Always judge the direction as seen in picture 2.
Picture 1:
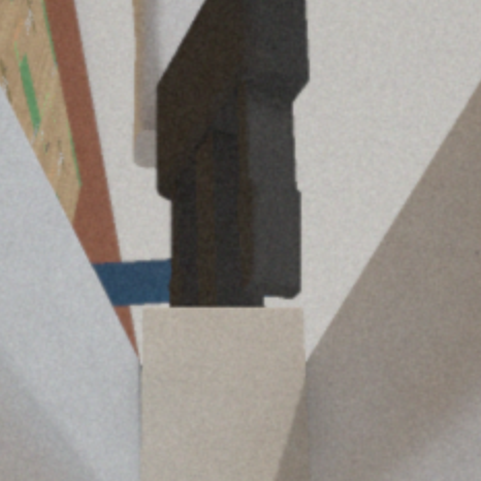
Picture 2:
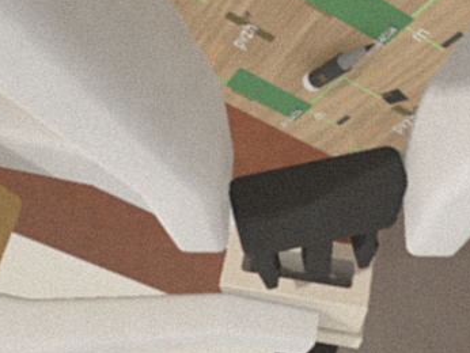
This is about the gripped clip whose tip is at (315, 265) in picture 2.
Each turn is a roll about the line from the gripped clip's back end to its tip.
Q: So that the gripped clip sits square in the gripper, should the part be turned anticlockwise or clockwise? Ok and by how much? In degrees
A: Clockwise, 14 degrees
